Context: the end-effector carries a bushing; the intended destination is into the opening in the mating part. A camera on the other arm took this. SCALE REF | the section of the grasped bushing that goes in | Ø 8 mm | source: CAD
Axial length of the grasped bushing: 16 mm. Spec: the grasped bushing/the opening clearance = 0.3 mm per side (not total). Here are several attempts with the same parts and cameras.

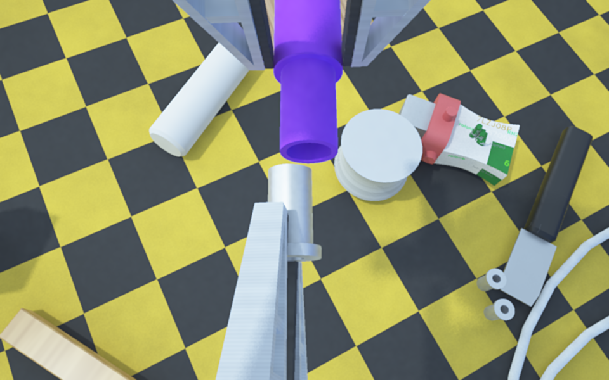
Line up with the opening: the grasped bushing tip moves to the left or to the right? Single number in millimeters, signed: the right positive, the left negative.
+3.6
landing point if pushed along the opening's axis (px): (290, 148)

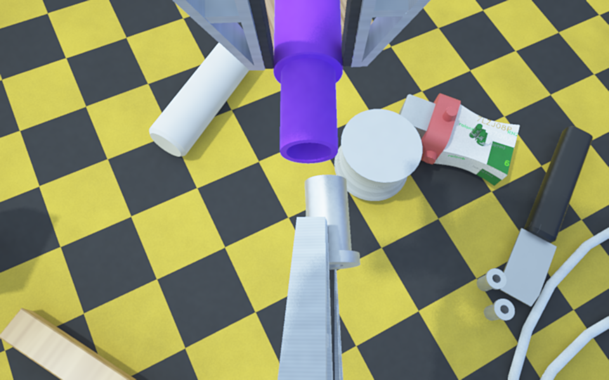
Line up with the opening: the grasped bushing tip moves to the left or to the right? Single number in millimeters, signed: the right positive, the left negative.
-3.1
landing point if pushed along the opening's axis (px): (324, 156)

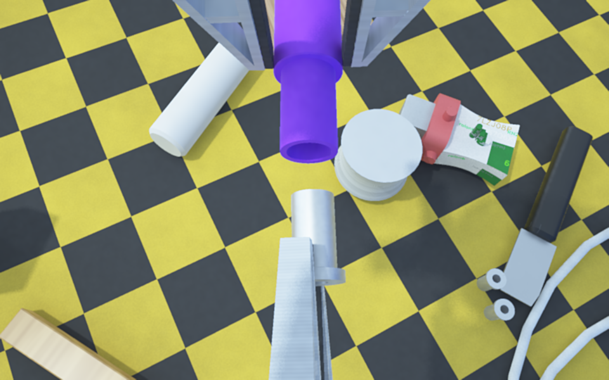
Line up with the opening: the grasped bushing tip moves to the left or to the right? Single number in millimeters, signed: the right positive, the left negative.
-0.6
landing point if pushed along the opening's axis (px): (311, 154)

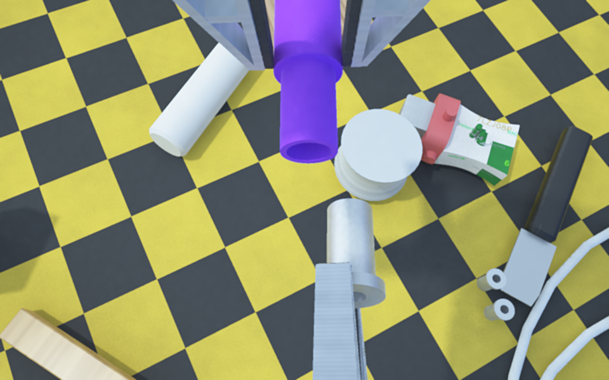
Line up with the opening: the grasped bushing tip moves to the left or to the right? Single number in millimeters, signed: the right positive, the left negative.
-7.2
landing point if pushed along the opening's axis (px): (347, 148)

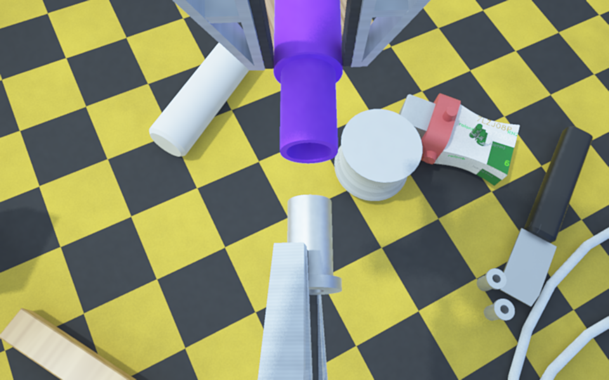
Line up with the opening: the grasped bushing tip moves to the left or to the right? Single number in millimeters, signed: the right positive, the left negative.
0.0
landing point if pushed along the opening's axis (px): (309, 152)

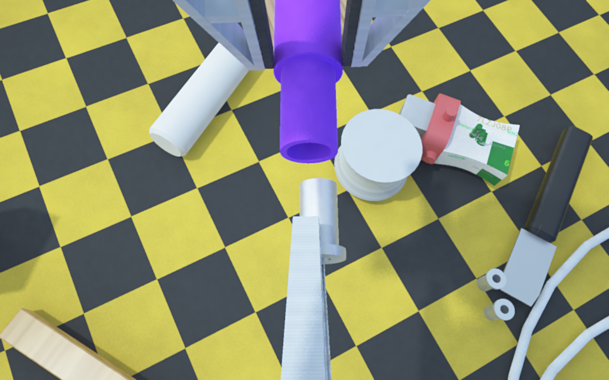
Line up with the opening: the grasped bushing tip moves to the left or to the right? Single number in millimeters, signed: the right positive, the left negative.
-1.8
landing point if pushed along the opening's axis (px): (318, 176)
